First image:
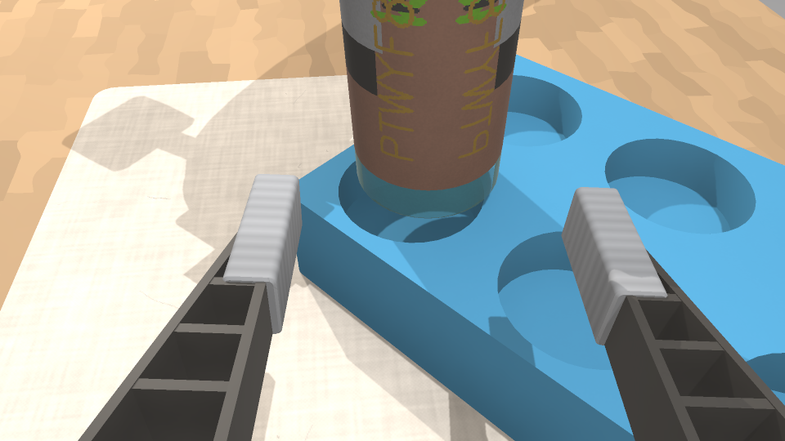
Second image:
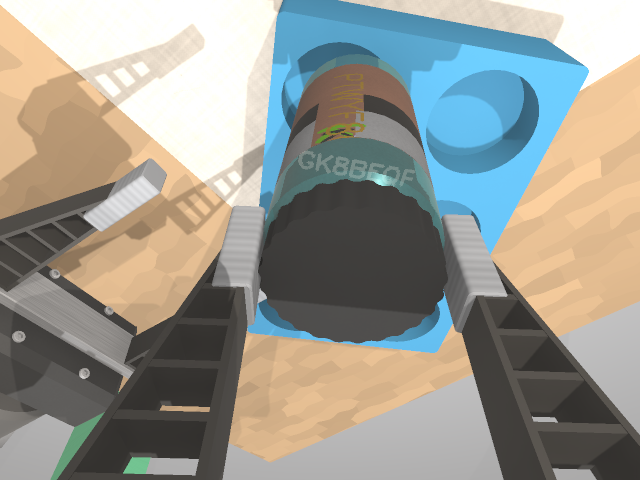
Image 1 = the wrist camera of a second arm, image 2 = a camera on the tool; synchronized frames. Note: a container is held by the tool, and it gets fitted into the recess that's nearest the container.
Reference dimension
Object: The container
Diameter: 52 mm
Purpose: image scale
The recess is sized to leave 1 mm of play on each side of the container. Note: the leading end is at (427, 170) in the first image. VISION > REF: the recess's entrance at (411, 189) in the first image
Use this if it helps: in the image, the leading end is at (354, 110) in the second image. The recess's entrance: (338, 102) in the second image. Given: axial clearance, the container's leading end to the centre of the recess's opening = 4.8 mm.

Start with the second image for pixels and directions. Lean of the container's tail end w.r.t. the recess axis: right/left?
left
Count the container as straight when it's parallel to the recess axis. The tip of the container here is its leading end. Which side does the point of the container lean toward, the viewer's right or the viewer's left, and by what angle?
The viewer's right, 3.6°
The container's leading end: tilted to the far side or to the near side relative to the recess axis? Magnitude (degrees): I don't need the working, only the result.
far side, 0.7°
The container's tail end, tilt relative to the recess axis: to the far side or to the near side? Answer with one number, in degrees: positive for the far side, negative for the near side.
-0.7
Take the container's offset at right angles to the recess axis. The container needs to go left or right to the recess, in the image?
Left
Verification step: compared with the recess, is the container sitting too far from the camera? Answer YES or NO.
YES
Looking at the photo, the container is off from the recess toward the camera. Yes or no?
No
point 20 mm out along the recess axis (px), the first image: (413, 146)
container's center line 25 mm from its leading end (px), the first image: (428, 116)
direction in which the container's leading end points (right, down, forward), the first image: [0.03, 0.67, 0.75]
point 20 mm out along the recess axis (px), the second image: (339, 119)
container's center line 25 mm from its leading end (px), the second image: (354, 133)
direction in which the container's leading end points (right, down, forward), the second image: [0.07, -0.62, 0.78]
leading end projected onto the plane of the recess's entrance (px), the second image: (354, 106)
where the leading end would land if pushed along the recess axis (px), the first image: (426, 179)
